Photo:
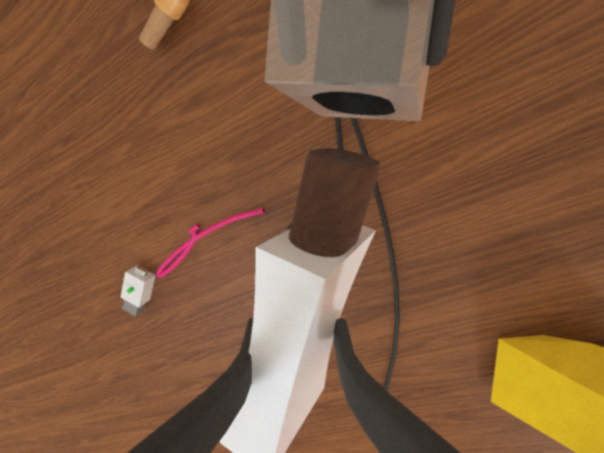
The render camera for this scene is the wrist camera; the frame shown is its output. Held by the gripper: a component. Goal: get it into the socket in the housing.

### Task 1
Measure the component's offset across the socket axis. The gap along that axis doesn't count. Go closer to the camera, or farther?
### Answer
Farther.
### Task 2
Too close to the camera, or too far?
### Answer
Too close.
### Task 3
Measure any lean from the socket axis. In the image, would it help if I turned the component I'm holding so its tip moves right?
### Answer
No
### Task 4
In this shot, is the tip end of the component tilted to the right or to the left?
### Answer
It's tilted to the right.
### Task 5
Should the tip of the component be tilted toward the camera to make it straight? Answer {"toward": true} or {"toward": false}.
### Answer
{"toward": false}
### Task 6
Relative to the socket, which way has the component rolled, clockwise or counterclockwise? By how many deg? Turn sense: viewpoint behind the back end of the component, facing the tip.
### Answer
6° counterclockwise
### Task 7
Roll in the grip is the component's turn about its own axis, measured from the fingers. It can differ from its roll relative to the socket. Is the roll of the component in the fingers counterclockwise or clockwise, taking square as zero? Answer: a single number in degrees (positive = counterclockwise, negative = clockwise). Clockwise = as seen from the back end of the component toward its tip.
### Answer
28
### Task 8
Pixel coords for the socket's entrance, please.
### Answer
[355, 105]
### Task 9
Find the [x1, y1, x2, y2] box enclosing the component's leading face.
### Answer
[309, 148, 380, 168]
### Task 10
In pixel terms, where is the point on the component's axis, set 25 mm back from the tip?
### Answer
[321, 250]
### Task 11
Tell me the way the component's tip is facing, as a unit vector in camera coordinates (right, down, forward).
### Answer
[0.21, -0.90, -0.38]
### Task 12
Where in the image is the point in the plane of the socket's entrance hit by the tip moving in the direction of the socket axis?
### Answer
[352, 103]
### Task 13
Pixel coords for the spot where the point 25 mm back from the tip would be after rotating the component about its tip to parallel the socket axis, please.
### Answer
[333, 260]
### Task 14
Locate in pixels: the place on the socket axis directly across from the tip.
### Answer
[348, 157]
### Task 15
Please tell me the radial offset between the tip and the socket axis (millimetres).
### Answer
2.2
